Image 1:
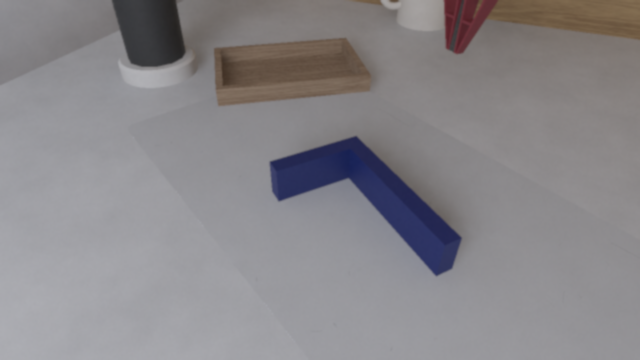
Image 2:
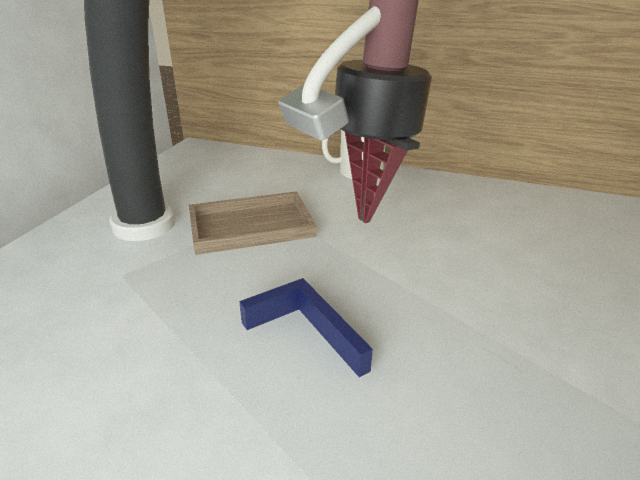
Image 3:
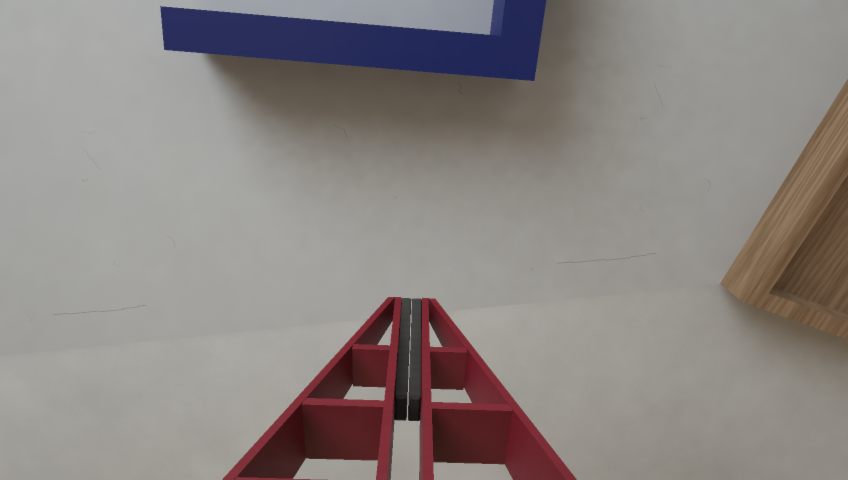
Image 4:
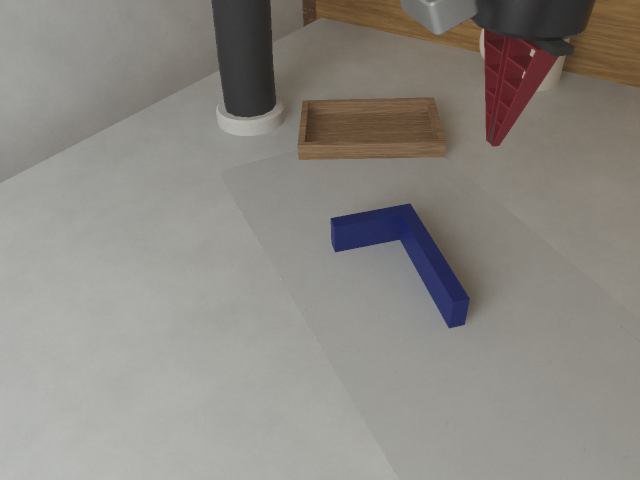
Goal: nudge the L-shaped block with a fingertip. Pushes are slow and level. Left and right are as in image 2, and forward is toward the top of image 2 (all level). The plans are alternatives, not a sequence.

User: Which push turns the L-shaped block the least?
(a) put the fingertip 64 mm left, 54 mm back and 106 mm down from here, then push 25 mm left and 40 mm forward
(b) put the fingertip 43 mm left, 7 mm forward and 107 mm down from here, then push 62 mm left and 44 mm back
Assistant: (a)

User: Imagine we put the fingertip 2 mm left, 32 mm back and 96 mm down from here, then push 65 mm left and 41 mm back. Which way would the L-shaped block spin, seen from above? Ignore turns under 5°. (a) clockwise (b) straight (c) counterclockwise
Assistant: a

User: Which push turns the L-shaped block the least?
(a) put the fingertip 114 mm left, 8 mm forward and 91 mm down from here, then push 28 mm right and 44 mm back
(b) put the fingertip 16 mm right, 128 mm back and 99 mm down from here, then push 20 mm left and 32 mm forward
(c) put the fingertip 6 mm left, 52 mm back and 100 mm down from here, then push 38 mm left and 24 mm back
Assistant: (b)

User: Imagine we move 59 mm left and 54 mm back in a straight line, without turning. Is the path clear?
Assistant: Yes.

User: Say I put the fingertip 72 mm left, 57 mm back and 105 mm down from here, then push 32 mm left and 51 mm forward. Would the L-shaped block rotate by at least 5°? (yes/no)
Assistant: yes

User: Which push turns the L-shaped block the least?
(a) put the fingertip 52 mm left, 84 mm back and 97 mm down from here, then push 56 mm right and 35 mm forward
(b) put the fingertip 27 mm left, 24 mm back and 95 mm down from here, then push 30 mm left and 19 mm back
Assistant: (b)
